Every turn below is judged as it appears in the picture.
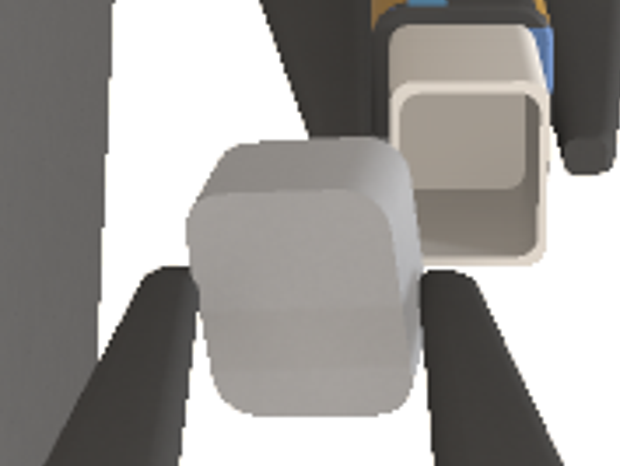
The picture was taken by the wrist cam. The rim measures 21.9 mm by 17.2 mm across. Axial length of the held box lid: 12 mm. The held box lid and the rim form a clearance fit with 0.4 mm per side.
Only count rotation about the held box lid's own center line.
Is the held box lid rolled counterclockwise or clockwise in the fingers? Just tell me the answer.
counterclockwise
